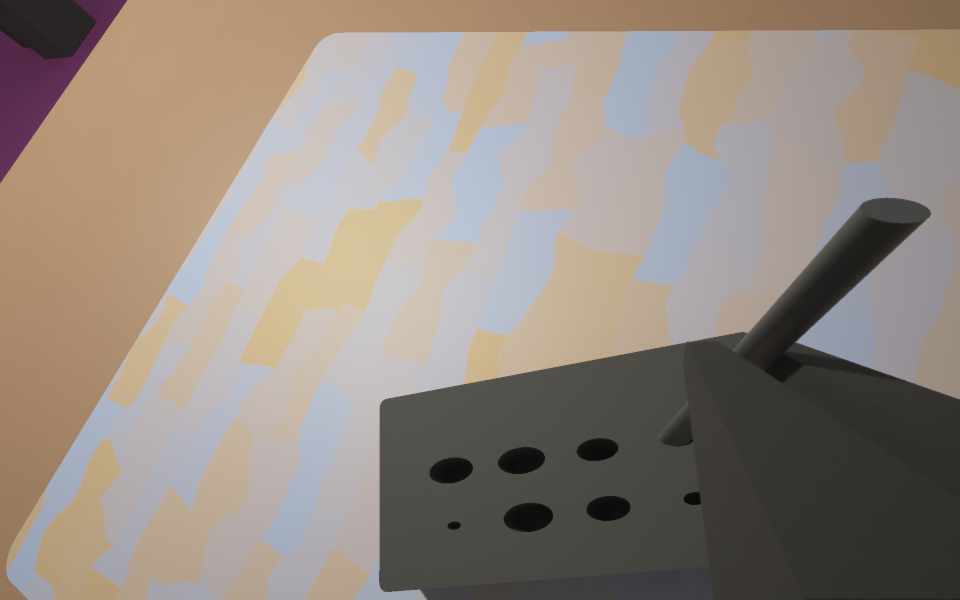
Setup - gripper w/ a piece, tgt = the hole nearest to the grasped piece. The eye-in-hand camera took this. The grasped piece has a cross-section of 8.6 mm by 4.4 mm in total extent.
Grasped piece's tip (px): (674, 438)
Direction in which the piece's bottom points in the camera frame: [0.00, 0.56, 0.83]
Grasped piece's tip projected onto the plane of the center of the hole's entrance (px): (673, 444)
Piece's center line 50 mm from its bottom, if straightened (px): (677, 393)
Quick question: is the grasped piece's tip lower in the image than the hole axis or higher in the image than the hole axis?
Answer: Lower
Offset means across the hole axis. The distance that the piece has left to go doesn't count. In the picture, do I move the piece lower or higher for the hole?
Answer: Move it higher in the picture.
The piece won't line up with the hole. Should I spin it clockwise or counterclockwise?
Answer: Spin it 4° counterclockwise.
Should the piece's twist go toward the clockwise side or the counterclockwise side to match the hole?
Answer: counterclockwise
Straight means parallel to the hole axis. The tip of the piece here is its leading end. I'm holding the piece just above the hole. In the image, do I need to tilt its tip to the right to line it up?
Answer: Yes
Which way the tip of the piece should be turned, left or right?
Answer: It should be turned to the right.
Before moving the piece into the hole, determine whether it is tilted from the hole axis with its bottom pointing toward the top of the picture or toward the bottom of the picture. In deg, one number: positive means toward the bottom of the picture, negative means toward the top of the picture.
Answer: 9
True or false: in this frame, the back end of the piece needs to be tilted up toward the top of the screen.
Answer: False
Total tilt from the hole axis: 21 degrees
